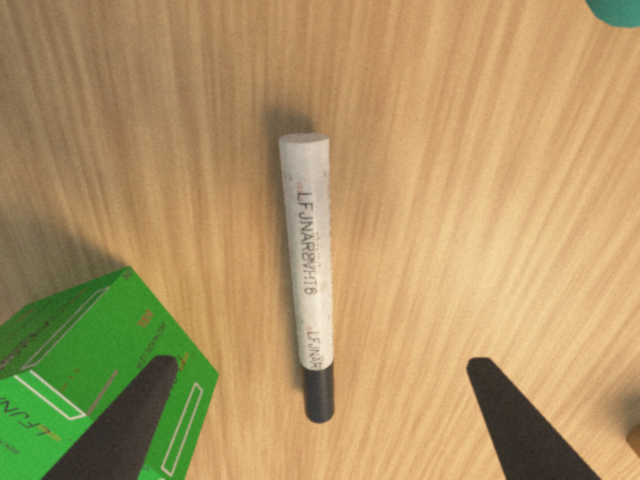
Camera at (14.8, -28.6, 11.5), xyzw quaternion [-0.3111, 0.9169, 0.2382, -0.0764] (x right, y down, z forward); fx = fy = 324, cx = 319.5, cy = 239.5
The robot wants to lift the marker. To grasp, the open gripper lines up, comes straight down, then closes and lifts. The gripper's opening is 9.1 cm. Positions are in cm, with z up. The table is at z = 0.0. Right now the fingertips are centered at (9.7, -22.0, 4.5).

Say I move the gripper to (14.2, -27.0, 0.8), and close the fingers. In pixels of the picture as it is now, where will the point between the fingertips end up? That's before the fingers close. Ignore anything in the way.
(307, 120)

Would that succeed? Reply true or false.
false

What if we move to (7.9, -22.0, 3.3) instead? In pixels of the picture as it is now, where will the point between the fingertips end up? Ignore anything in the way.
(360, 357)

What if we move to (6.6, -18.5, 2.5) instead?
(328, 399)

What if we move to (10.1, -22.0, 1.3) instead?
(314, 293)

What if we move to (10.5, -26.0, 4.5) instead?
(392, 265)
